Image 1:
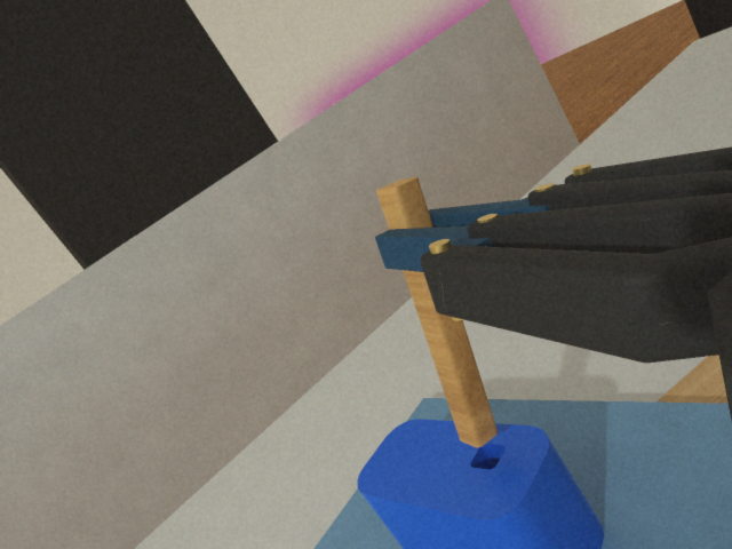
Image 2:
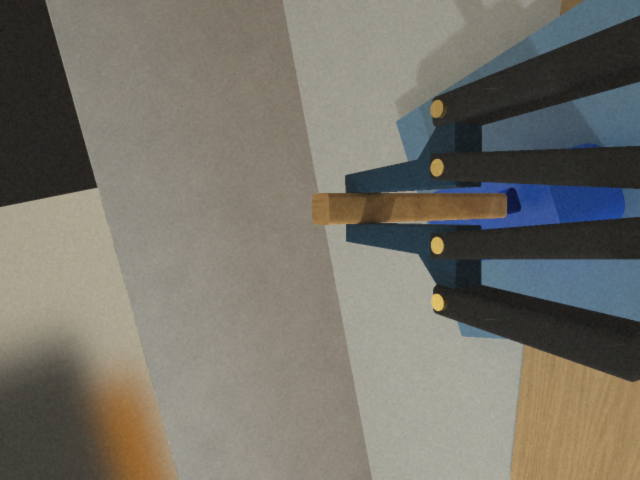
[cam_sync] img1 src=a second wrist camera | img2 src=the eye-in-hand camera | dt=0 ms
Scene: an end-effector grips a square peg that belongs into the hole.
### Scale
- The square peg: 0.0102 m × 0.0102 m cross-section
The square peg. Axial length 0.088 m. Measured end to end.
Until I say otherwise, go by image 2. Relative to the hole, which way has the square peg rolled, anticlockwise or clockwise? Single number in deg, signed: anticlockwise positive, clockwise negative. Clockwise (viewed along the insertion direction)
-12
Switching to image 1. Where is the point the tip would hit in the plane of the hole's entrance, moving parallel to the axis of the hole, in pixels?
(492, 456)
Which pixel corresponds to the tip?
(478, 435)
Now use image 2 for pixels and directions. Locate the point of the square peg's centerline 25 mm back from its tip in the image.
(454, 206)
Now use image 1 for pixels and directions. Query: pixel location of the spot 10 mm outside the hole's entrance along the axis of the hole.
(473, 434)
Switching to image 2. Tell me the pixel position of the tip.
(496, 205)
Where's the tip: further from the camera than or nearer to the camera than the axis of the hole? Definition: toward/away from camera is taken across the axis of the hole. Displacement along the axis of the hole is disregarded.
nearer
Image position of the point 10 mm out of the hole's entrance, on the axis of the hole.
(492, 206)
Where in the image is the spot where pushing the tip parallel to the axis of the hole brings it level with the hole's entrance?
(512, 200)
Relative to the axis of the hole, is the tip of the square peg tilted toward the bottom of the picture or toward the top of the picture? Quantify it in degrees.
11° down
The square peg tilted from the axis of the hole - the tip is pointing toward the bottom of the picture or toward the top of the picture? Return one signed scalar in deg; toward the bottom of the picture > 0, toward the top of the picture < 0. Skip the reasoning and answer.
11
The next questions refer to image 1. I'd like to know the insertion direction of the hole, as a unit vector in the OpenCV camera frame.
[0.53, 0.80, 0.27]
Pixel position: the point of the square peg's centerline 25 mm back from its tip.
(457, 370)
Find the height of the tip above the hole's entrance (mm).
9.7
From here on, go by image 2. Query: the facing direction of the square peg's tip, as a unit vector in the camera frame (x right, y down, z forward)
[0.85, -0.05, 0.53]
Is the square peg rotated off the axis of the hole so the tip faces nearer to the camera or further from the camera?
further
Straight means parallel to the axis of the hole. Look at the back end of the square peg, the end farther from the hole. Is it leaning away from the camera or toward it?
Toward it
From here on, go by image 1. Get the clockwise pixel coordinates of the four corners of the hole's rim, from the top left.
(482, 443), (507, 445), (493, 470), (468, 466)
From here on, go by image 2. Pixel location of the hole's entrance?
(509, 201)
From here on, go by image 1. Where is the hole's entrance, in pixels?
(487, 456)
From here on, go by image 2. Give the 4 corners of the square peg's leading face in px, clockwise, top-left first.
(486, 193), (507, 192), (506, 217), (486, 217)
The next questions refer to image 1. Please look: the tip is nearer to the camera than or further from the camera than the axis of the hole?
nearer
